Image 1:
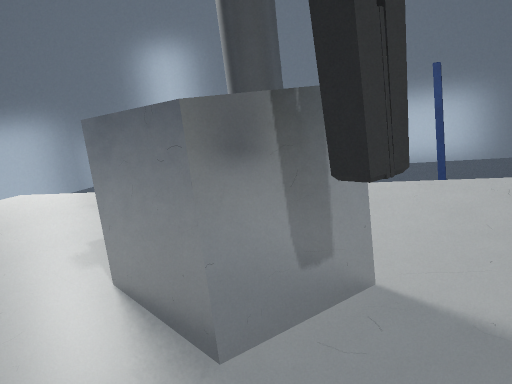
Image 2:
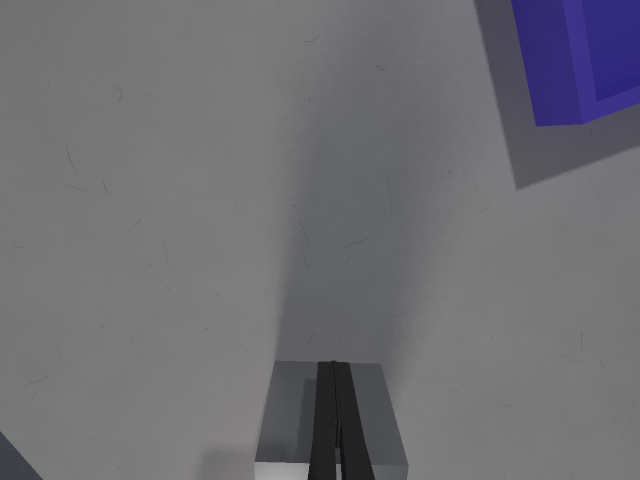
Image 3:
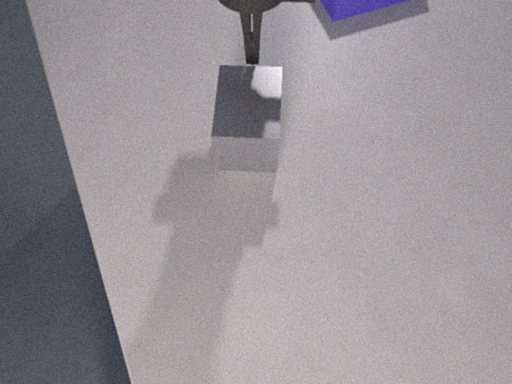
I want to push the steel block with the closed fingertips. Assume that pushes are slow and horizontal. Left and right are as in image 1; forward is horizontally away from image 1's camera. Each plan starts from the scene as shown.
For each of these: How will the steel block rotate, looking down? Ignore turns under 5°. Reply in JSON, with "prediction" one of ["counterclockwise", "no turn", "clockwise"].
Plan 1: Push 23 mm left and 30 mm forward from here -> {"prediction": "no turn"}
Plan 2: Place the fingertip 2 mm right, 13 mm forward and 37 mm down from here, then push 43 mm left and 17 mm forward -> {"prediction": "clockwise"}
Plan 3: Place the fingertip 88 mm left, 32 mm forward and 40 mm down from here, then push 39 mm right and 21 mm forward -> {"prediction": "no turn"}
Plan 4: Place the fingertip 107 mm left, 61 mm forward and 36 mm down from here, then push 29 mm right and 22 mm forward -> {"prediction": "clockwise"}
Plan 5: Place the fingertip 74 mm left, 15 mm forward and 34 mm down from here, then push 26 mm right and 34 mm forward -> {"prediction": "no turn"}
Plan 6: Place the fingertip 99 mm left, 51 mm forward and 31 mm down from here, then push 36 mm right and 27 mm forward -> {"prediction": "clockwise"}
